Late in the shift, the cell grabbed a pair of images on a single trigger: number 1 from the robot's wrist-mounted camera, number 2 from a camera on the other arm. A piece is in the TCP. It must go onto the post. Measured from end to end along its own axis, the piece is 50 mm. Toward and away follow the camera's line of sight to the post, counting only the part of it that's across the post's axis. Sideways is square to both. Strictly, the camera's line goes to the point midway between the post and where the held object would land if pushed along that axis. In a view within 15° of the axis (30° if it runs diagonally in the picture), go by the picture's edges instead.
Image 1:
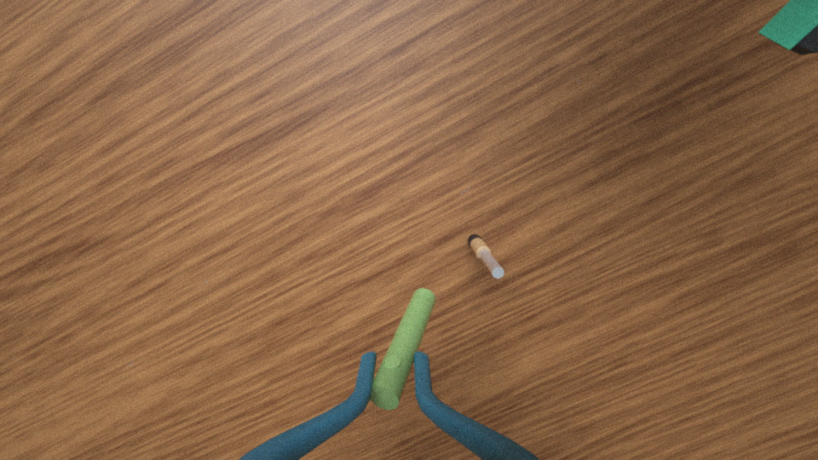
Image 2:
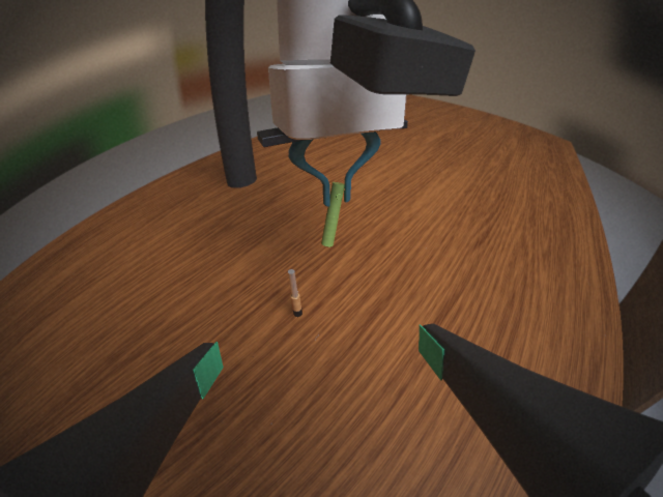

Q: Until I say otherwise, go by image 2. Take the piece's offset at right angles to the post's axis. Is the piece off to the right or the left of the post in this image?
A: The right
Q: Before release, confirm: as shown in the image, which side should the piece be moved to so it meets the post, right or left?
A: Left
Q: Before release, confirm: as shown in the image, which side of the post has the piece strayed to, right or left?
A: Right
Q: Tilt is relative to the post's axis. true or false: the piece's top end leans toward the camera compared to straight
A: false
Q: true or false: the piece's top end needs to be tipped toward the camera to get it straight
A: true
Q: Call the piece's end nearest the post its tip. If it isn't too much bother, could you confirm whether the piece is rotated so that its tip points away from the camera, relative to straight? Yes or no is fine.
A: No
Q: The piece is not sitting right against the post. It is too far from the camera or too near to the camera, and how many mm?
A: Too far from the camera, by 16.4 mm.
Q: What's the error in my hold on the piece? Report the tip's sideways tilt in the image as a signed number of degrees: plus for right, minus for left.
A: -13°
